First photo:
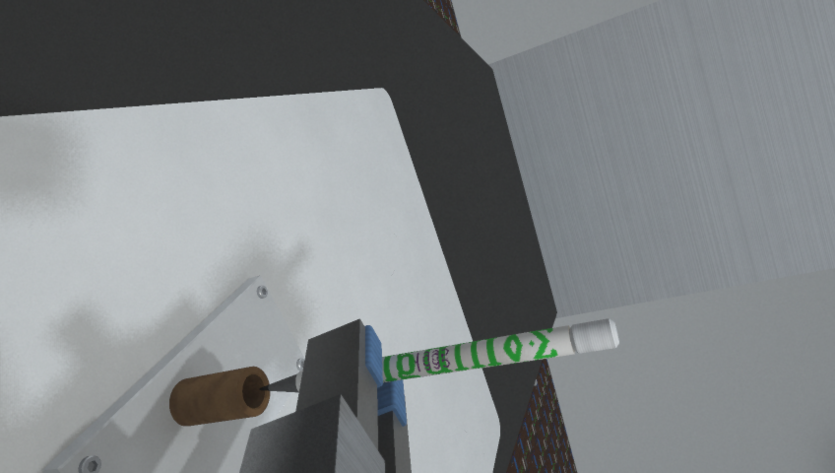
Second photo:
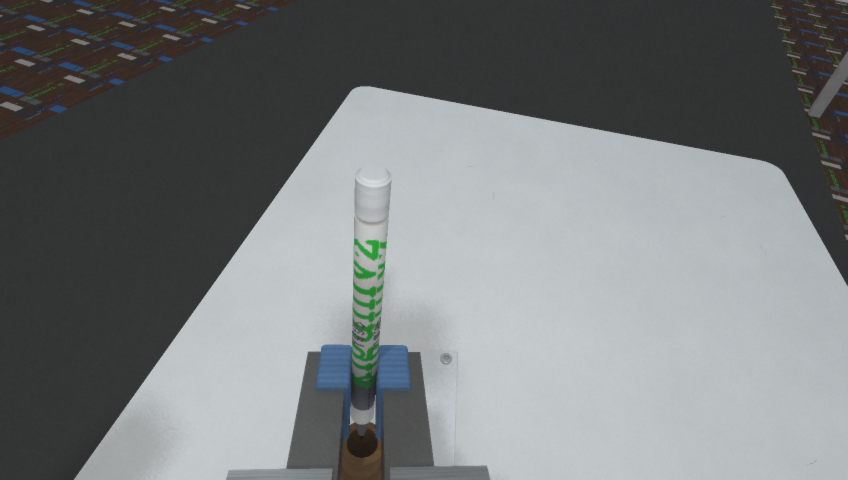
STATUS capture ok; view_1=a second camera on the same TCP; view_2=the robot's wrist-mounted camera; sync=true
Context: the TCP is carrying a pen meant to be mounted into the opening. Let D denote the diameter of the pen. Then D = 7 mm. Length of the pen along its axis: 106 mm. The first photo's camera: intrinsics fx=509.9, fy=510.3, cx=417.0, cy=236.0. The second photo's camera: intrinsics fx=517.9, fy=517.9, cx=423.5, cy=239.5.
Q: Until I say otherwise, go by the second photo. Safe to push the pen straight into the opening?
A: Yes. It's lined up and straight, so push it straight in.
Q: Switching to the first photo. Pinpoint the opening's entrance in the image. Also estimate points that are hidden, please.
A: (255, 390)
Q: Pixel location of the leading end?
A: (260, 389)
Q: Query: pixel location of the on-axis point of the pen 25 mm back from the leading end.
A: (327, 378)
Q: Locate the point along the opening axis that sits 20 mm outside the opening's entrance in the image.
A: (307, 382)
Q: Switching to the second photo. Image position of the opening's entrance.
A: (362, 442)
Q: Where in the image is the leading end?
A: (361, 438)
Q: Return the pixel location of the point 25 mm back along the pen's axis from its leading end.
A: (363, 398)
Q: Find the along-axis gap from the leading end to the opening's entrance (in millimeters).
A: 2.3
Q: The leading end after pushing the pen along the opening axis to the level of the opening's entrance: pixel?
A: (361, 442)
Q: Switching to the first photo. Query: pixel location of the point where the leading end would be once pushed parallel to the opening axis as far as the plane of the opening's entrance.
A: (254, 390)
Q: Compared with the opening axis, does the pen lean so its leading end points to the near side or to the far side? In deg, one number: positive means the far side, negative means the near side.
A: 0
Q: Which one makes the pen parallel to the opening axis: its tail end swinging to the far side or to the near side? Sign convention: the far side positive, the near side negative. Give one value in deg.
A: 0
